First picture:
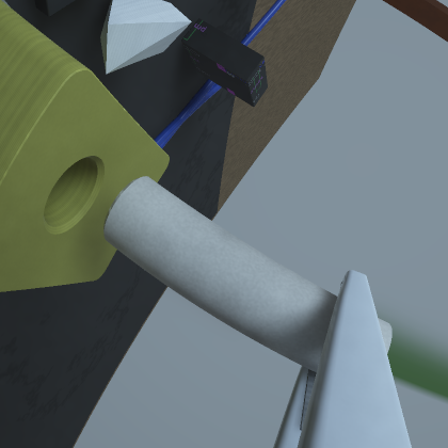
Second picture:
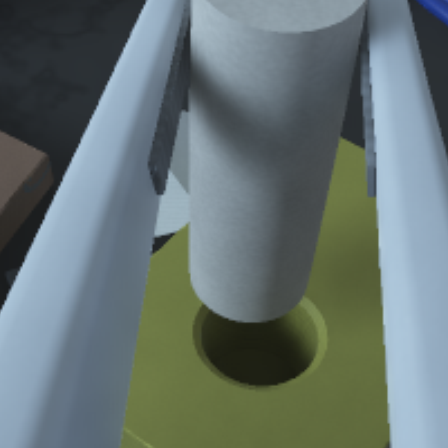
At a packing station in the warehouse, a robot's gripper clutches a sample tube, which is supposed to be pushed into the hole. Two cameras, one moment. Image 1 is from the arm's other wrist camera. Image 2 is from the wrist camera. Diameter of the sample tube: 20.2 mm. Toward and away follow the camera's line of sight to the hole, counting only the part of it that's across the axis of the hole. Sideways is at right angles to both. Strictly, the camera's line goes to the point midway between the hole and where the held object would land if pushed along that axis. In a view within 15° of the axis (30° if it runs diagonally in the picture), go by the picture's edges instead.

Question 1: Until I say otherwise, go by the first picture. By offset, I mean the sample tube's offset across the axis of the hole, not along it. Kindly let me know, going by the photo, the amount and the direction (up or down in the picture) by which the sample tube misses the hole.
Up, 6 mm

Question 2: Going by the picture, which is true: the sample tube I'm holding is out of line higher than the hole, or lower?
higher

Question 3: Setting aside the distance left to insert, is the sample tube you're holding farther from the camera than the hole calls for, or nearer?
Farther

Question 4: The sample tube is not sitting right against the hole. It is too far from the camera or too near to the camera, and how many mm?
Too far from the camera, by 3 mm.

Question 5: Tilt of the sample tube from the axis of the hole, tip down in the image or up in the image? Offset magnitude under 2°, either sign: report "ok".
ok
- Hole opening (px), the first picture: (75, 196)
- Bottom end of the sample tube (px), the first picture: (125, 207)
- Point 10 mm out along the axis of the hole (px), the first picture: (101, 218)
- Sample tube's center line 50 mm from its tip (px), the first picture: (290, 315)
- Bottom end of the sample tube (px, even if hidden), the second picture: (248, 275)
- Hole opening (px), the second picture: (260, 334)
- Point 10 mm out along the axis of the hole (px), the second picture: (263, 312)
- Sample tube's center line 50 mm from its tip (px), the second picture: (267, 102)
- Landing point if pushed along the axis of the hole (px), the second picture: (245, 305)
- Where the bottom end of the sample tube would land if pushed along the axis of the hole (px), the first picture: (91, 180)
